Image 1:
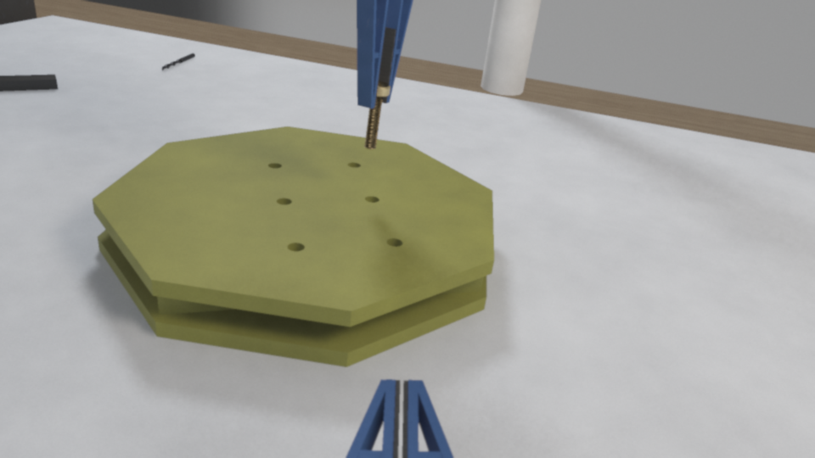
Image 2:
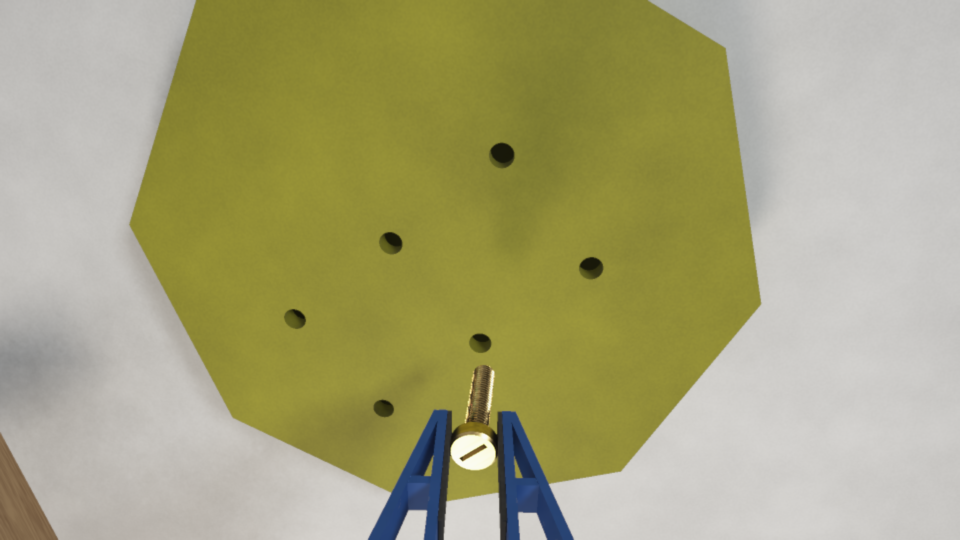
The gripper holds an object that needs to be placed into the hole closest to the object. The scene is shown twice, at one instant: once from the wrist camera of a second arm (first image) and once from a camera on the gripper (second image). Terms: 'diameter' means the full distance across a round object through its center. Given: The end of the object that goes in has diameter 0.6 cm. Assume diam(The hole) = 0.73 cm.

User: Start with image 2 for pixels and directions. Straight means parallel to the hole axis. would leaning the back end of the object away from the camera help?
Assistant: no

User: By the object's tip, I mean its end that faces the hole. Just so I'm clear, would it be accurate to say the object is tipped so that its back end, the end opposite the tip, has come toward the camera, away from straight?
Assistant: No

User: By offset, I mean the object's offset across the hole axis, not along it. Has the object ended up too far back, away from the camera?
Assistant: No

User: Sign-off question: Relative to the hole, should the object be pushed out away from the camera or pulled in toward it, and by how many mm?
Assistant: Out away from the camera, 5 mm

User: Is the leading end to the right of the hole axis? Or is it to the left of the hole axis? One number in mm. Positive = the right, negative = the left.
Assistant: 3

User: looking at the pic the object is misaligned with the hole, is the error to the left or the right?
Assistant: to the right

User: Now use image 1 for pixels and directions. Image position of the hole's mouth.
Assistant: (372, 199)

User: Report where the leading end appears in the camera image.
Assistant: (370, 147)

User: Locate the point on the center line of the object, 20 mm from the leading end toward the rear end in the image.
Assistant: (375, 108)

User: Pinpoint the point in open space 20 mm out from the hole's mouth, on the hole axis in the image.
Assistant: (375, 162)

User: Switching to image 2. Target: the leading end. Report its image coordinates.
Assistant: (484, 373)

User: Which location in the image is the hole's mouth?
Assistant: (480, 343)

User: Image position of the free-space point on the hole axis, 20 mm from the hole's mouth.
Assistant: (474, 377)

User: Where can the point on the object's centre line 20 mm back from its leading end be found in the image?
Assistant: (477, 419)

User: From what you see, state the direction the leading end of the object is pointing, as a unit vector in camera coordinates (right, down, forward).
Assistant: [0.09, -0.42, 0.90]

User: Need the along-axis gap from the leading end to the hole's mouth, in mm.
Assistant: 25

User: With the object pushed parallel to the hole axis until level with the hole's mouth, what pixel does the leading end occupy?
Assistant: (490, 329)

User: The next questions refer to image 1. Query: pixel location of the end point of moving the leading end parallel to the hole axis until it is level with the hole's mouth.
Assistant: (365, 194)
